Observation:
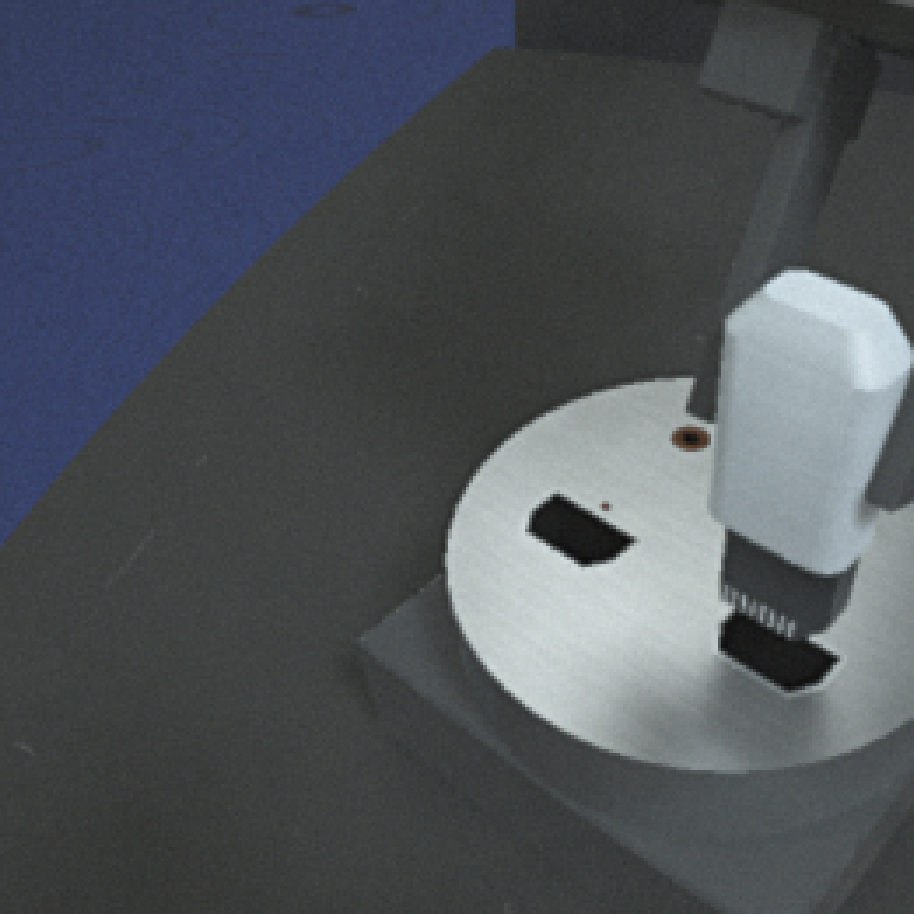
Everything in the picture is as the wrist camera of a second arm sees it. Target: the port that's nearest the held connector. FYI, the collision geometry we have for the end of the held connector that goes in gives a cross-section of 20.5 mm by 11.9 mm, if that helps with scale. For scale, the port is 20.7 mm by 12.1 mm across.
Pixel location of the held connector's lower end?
[776, 599]
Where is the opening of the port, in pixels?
[772, 650]
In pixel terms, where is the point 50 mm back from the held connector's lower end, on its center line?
[821, 336]
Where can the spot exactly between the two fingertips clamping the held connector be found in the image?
[802, 454]
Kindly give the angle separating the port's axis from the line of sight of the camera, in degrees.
39 degrees
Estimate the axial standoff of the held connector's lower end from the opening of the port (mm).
12.1 mm
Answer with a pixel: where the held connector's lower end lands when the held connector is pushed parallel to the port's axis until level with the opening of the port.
[768, 646]
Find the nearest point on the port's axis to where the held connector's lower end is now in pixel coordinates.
[780, 603]
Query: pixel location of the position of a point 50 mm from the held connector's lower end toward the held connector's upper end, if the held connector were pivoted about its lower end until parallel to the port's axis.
[816, 342]
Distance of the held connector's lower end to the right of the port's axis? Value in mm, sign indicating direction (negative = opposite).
-0.9
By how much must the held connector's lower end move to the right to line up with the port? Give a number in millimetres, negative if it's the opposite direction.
0.9
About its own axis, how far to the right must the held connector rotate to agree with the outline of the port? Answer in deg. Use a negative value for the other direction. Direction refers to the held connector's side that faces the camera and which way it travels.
-1
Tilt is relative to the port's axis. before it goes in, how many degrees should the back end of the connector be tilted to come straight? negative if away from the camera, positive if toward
+2°
